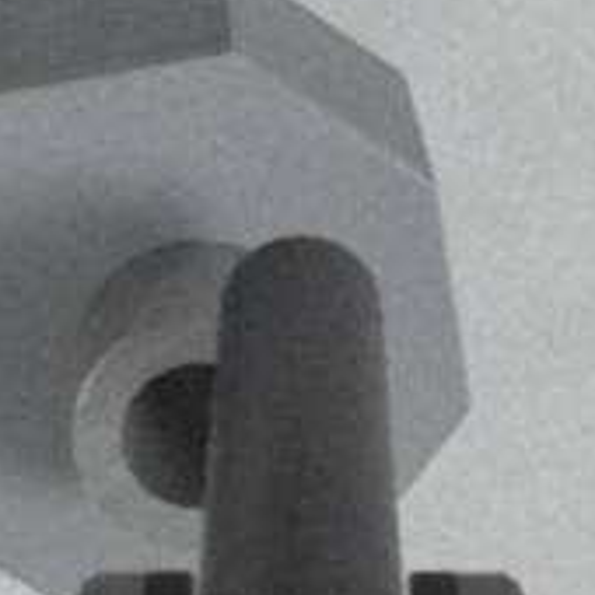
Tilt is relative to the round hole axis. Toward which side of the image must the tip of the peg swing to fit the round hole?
Left

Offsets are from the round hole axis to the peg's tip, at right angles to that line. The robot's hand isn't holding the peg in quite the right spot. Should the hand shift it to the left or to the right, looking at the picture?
It should shift it to the left.

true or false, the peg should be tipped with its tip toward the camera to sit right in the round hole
true

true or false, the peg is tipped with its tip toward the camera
false

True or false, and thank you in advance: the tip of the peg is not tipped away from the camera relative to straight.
False

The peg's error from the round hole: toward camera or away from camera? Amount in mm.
Toward camera, 9.2 mm.
